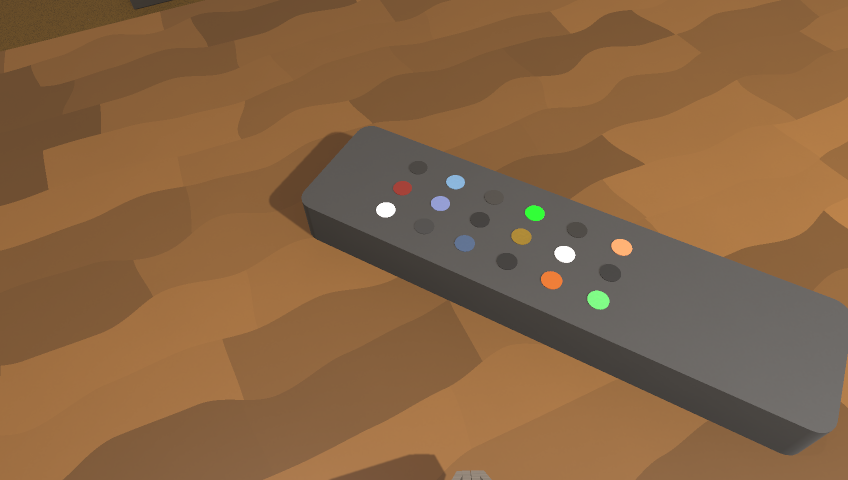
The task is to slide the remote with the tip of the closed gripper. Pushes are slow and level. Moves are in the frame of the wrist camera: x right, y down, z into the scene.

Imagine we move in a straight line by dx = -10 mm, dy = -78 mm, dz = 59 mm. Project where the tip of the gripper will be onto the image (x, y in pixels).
(430, 208)

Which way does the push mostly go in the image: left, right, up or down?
up

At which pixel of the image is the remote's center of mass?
(549, 266)

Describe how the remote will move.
It slides, and turns clockwise by about 15° (seen from above).
